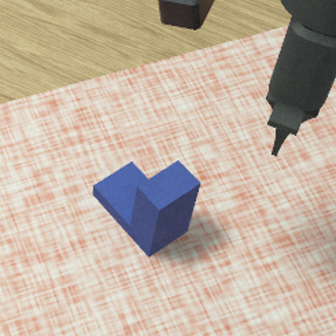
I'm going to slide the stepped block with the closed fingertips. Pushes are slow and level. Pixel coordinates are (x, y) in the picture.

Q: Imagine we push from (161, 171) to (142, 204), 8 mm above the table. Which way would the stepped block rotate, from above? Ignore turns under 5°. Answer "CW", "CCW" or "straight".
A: CCW
